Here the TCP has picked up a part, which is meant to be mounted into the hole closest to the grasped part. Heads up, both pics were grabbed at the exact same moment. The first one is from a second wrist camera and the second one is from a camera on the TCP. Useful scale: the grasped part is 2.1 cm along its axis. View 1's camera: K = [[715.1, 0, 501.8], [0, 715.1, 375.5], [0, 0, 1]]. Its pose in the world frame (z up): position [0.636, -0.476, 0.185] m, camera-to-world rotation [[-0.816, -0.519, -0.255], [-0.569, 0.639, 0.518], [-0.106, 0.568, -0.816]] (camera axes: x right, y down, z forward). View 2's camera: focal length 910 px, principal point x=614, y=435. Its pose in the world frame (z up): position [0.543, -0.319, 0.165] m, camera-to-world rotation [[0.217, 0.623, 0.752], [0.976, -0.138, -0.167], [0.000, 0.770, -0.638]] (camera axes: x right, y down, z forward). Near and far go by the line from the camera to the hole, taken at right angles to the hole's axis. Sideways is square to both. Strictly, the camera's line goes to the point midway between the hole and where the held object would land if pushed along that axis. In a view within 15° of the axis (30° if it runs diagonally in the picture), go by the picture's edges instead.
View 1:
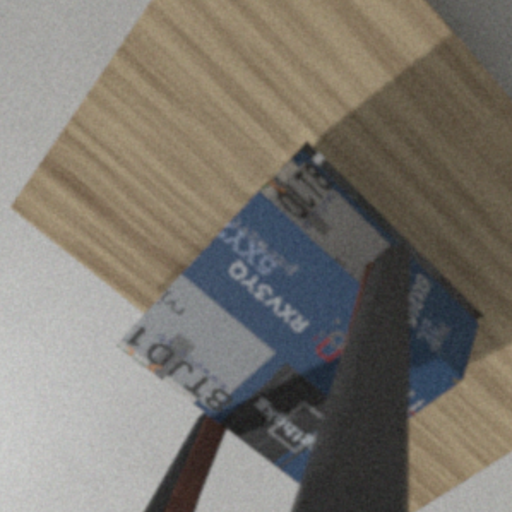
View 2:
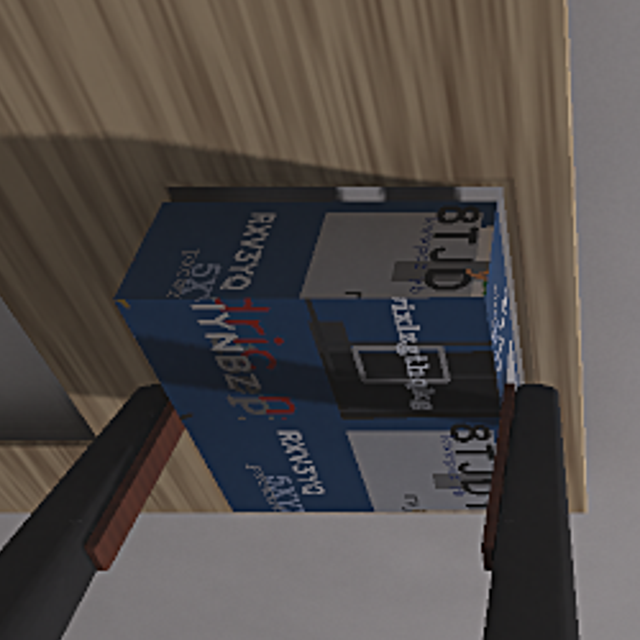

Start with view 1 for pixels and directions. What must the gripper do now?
It's lined up and straight, so guide it straight in.

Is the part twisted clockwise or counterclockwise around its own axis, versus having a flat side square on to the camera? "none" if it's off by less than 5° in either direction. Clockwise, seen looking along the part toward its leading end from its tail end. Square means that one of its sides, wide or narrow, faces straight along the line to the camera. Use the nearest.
Clockwise

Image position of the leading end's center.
x=321, y=308

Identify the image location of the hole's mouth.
x=324, y=303

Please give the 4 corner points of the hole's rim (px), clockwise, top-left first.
x=305, y=141, x=484, y=318, x=338, y=428, x=168, y=289

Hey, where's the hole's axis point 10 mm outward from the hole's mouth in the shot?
x=309, y=327

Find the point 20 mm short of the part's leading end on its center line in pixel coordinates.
x=288, y=359

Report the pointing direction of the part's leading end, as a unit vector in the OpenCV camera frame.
[0.11, -0.57, 0.81]

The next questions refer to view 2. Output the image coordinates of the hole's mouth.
x=367, y=315

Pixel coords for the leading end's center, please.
x=365, y=323

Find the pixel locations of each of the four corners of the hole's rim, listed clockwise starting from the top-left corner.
x=161, y=189, x=501, y=189, x=527, y=413, x=262, y=413

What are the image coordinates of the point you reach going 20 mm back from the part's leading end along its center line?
x=343, y=414

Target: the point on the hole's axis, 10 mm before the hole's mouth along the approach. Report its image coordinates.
x=356, y=357

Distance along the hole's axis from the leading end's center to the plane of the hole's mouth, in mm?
2.0 mm

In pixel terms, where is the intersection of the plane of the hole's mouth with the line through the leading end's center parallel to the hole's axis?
x=367, y=315

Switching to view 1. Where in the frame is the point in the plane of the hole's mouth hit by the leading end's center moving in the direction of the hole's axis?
x=324, y=303

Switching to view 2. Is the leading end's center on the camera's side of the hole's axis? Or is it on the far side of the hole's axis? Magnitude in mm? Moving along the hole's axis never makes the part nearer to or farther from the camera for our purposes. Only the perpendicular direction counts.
0.0 mm
